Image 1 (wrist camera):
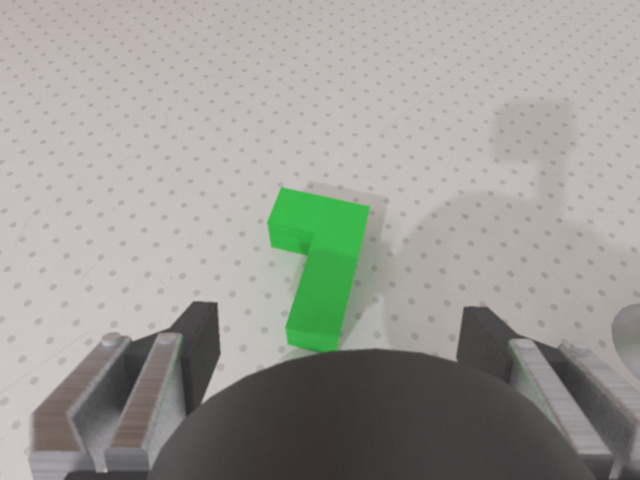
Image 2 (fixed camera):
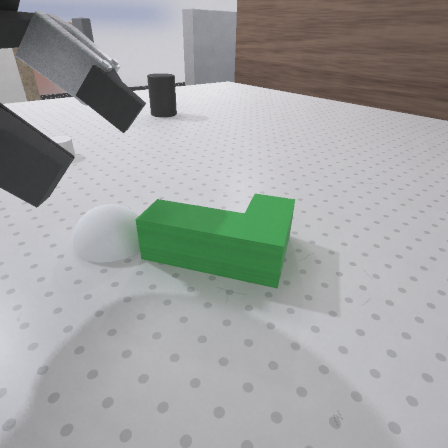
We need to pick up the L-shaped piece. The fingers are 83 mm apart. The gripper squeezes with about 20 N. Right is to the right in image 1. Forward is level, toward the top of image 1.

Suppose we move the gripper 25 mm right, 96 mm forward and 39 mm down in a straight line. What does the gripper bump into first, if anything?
The L-shaped piece
